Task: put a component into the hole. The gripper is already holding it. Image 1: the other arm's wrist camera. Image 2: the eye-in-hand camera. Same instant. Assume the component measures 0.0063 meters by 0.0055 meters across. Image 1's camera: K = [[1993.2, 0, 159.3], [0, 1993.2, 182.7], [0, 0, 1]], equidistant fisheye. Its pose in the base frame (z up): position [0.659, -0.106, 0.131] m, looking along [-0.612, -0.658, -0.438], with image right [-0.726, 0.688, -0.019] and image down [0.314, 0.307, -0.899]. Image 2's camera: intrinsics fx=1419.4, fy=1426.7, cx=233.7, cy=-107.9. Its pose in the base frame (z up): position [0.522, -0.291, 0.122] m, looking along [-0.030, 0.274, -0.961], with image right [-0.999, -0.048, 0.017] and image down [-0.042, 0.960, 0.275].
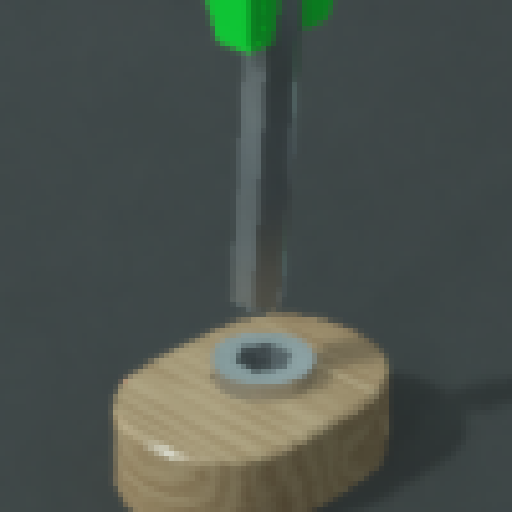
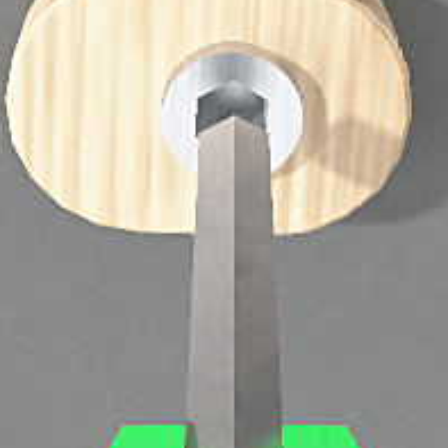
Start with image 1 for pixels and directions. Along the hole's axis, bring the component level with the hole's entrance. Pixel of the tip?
[257, 354]

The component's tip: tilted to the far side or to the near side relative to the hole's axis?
far side

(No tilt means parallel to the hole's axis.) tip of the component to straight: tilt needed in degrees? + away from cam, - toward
-3°

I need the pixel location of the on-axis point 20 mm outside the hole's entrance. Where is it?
[264, 200]

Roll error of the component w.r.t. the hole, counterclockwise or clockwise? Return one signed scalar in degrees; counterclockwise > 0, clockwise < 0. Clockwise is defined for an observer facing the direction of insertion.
3

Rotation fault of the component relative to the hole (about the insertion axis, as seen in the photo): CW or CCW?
CCW

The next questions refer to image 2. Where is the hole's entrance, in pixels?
[232, 118]

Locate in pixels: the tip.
[234, 148]

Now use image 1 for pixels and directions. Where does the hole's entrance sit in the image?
[263, 357]

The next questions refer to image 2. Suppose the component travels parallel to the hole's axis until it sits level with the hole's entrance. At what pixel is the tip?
[232, 109]

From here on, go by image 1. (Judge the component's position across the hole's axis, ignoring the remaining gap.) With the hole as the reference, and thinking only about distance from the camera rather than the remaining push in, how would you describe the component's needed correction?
Closer to the camera

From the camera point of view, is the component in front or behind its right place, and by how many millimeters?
Behind, 0.6 mm

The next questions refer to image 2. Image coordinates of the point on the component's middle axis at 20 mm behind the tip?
[234, 306]

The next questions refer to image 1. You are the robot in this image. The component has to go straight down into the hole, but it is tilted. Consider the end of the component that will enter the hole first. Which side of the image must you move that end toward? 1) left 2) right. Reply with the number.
2

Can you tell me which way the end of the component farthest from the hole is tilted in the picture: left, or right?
Right

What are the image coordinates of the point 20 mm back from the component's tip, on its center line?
[266, 143]

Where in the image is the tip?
[257, 299]
